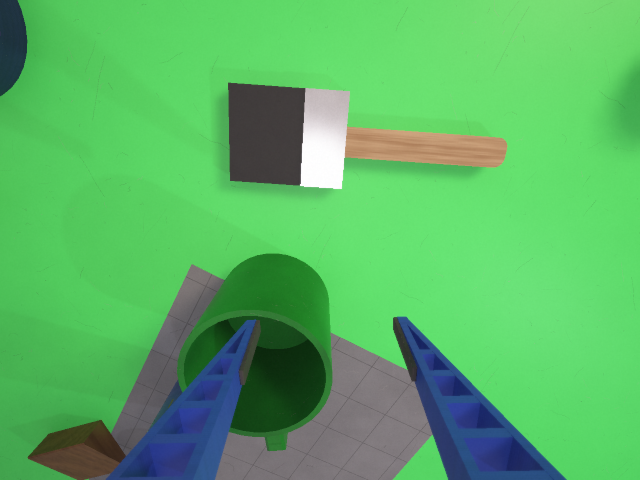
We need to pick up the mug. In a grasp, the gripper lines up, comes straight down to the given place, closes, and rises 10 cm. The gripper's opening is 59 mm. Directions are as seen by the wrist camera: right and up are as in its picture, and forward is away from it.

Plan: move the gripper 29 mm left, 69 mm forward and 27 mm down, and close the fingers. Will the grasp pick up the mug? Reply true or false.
false

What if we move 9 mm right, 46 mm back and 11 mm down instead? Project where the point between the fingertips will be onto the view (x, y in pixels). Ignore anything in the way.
[358, 398]

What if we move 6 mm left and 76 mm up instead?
[312, 152]

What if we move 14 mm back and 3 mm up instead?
[327, 326]
